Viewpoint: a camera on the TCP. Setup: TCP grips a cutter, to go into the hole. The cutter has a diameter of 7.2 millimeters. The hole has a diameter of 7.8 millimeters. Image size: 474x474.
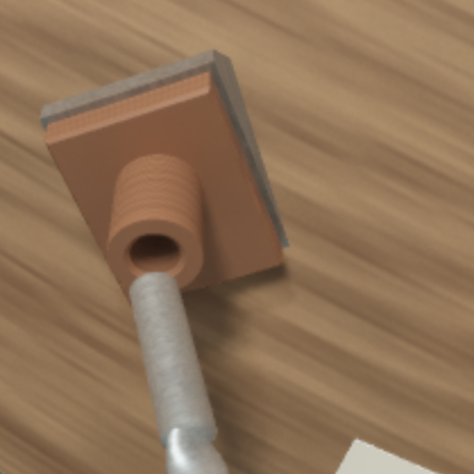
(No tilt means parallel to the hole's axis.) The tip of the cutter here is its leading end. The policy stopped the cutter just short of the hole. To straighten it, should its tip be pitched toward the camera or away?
Its tip should be pitched away from the camera.
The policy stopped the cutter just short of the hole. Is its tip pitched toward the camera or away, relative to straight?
Its tip is pitched toward the camera.
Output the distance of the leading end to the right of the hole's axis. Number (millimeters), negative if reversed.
0.0
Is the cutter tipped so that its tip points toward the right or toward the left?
Its tip points toward the left.
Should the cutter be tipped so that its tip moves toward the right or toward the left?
Its tip should move toward the right.
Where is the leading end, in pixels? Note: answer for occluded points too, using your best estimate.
[153, 286]
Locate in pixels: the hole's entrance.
[154, 257]
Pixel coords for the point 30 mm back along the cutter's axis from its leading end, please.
[190, 443]
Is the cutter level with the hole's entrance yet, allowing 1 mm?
no
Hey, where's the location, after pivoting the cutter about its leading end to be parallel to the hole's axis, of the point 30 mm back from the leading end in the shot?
[143, 437]
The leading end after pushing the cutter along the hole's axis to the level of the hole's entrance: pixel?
[154, 258]
